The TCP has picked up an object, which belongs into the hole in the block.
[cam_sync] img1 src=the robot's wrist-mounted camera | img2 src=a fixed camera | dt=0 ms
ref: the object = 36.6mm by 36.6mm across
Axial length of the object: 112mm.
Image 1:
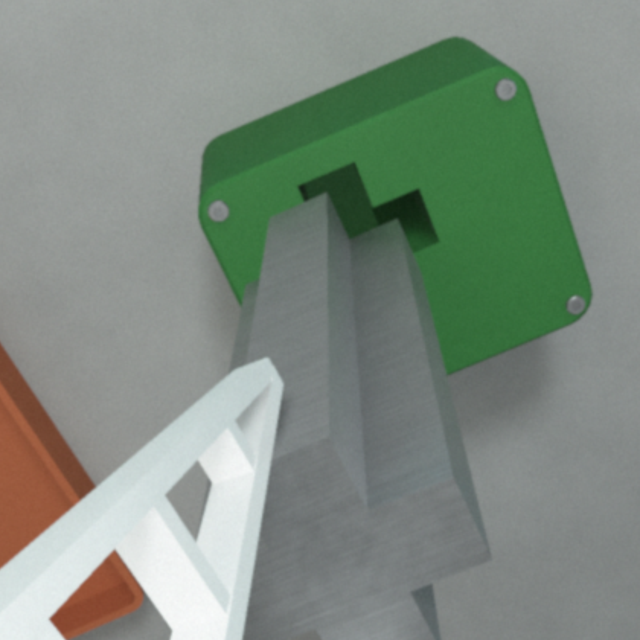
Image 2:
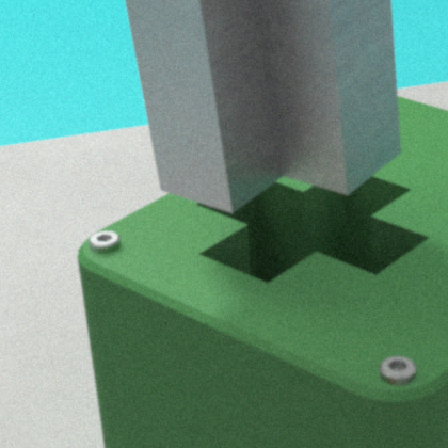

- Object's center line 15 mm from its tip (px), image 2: (263, 54)
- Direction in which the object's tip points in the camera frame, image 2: [0.10, 0.82, 0.56]
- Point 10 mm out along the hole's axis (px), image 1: (361, 259)
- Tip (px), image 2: (275, 146)
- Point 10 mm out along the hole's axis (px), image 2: (308, 164)
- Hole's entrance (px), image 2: (309, 220)

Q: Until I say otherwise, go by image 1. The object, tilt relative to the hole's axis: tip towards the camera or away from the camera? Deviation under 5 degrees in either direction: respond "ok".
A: ok
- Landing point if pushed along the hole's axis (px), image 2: (278, 237)
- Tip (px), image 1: (333, 278)

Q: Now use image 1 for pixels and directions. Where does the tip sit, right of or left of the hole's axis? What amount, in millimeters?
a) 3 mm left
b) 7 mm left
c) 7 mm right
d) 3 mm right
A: b
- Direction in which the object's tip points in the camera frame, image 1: [-0.06, -0.44, 0.89]

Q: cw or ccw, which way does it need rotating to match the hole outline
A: cw

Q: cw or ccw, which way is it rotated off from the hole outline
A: ccw
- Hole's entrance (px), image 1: (356, 246)
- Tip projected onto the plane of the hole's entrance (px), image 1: (327, 256)
